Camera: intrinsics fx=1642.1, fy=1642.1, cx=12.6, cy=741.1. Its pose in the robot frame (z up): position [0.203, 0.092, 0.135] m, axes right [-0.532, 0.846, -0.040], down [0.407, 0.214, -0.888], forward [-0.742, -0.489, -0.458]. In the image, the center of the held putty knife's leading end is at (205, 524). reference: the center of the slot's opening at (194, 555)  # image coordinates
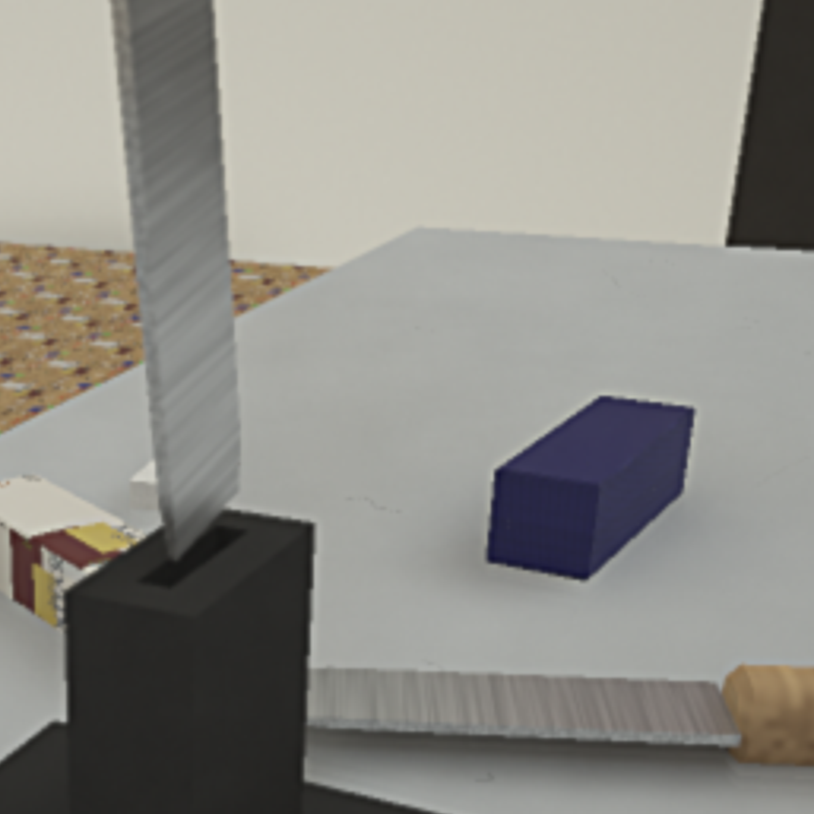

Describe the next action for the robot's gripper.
Tilt the held putty knife's rear end 5° right and 9° away from the camera, pivoting on its tip. Move the held putty knife 1.3 mm left and 2.6 mm towards the camera. Then push it straight in.

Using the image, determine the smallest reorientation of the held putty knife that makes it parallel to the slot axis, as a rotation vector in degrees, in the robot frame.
[0, -10, 0]

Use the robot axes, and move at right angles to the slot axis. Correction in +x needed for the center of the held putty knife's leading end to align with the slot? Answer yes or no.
yes

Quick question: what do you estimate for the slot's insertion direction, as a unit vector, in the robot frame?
[0.00, 0.00, -1.00]

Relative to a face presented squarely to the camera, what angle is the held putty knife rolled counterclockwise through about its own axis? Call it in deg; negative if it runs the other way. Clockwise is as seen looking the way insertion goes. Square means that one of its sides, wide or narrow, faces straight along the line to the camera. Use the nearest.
-28

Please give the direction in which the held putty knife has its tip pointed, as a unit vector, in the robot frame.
[-0.18, 0.00, -0.98]
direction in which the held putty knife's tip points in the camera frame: [0.14, 0.80, 0.58]
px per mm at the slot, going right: 7.7
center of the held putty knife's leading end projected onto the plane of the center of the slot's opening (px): (204, 548)
